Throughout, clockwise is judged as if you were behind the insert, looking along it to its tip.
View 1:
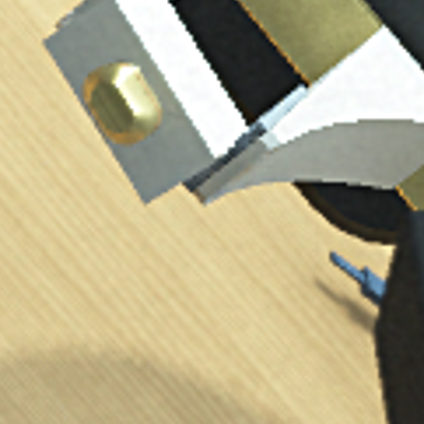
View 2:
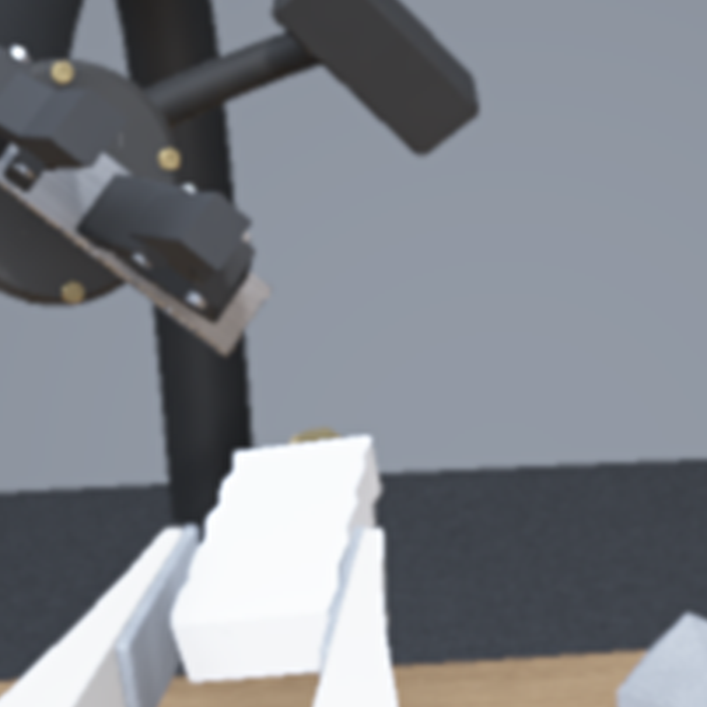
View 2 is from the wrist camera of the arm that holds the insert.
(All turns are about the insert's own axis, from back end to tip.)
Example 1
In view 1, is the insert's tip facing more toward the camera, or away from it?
toward
